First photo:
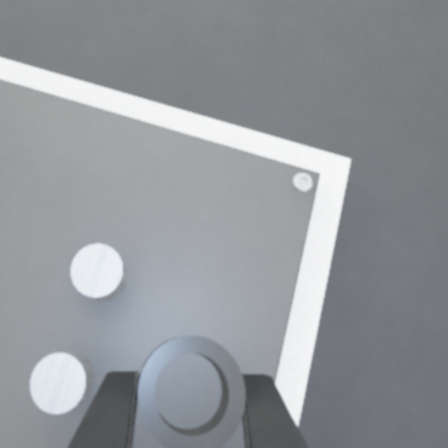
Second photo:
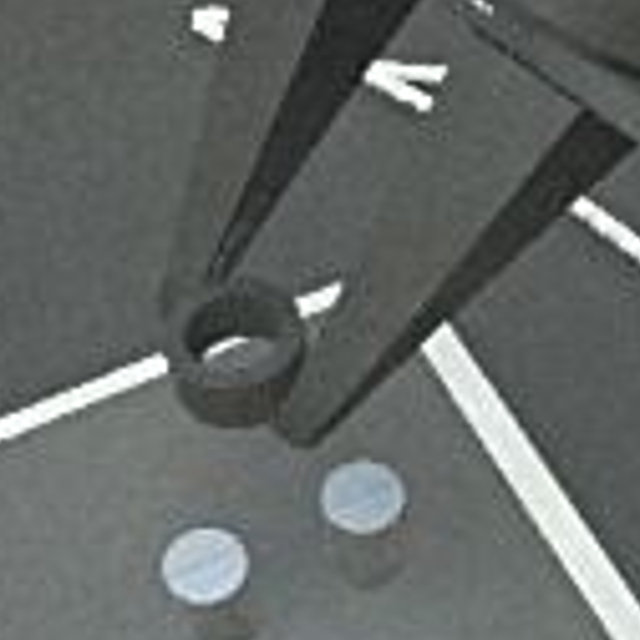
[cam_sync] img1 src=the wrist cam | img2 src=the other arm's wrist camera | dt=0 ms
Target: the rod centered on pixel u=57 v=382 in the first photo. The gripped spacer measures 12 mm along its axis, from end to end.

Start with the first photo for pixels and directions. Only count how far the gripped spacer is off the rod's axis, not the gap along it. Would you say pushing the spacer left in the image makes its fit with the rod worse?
No

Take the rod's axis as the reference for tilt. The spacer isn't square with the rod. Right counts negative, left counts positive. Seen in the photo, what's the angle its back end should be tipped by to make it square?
3°

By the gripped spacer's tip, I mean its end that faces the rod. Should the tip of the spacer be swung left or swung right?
It should be swung right.

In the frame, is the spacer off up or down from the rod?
down
